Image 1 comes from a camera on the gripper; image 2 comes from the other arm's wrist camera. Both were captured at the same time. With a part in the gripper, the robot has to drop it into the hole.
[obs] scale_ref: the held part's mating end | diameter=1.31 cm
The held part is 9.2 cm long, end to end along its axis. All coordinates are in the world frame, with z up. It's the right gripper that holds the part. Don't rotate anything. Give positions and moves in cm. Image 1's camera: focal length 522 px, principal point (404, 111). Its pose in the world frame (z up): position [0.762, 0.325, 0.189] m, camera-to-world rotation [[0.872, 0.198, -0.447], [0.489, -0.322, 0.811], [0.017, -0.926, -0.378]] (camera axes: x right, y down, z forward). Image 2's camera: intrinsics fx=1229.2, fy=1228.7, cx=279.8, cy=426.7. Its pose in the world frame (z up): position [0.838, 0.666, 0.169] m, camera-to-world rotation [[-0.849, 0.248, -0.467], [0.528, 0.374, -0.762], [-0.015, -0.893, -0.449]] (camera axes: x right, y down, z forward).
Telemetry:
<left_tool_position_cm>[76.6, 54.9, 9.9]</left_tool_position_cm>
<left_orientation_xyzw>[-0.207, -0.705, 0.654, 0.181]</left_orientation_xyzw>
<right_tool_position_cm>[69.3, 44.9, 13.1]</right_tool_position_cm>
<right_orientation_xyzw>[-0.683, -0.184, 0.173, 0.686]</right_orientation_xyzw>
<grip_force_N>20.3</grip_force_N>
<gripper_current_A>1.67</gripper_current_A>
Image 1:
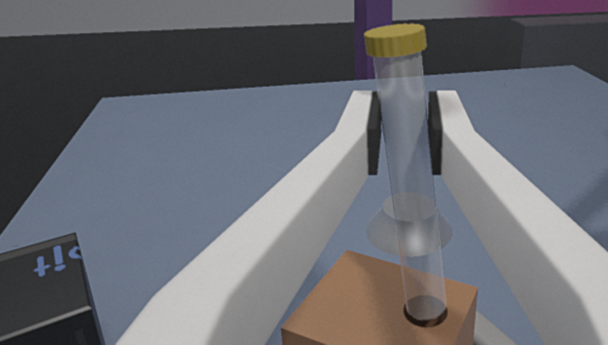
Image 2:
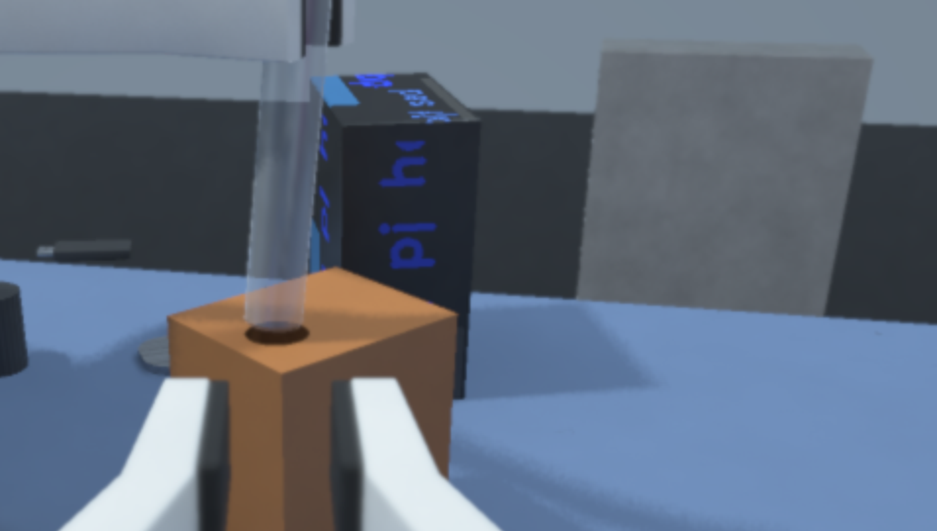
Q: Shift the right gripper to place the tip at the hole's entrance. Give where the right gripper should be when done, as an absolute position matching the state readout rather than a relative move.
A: [69.2, 45.0, 12.9]
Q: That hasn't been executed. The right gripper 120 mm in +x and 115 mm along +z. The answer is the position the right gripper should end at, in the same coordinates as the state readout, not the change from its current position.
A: [81.3, 44.9, 24.6]
